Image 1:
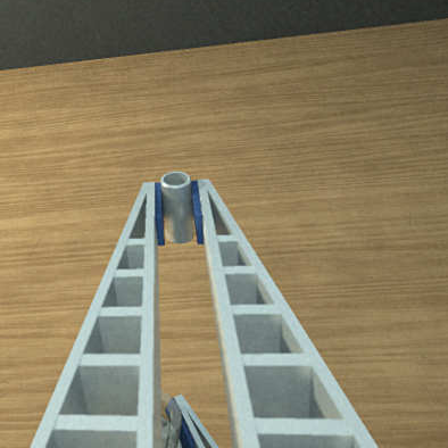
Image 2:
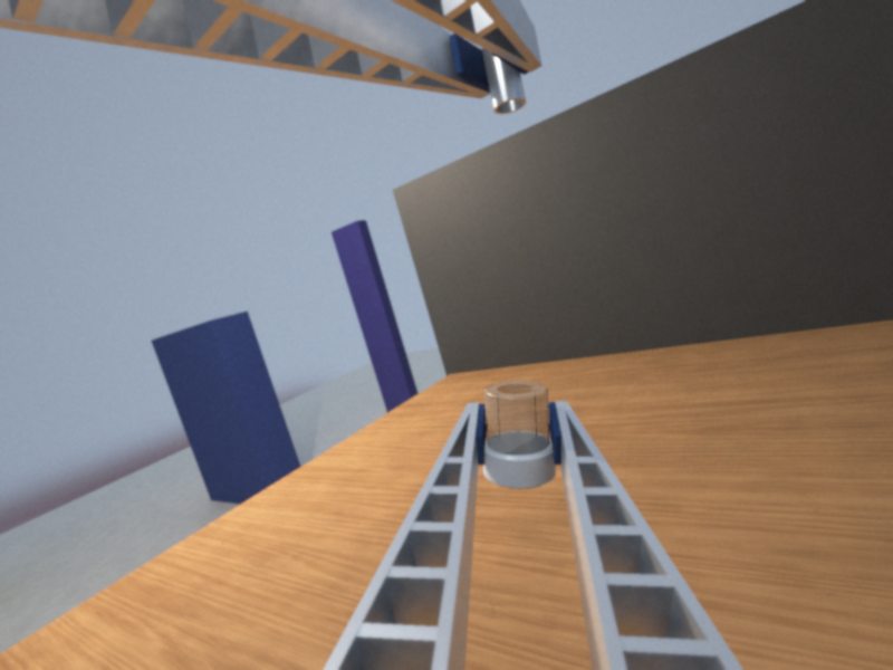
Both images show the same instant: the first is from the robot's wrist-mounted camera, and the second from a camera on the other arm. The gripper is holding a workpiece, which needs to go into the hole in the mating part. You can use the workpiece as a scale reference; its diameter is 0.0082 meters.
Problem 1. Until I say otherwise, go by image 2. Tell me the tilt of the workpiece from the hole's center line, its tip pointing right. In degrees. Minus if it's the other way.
9
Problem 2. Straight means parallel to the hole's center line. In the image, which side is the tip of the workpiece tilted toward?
Right
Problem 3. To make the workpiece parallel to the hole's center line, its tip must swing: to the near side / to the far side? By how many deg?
5° to the far side
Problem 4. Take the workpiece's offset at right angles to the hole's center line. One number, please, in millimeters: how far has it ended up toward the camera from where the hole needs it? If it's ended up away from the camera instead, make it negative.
-2.3 mm
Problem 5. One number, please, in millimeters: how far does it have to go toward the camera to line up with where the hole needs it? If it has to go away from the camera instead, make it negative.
+2.3 mm
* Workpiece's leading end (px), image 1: (180, 234)
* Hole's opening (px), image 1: (157, 412)
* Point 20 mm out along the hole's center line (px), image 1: (162, 370)
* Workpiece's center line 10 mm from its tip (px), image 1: (177, 204)
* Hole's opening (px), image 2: (515, 388)
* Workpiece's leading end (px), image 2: (509, 106)
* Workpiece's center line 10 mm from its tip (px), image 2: (502, 66)
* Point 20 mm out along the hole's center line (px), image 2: (512, 314)
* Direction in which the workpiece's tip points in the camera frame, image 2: [0.20, 0.98, 0.04]
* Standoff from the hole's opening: 71.7 mm
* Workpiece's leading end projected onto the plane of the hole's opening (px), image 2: (521, 386)
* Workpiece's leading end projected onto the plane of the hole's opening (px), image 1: (157, 404)
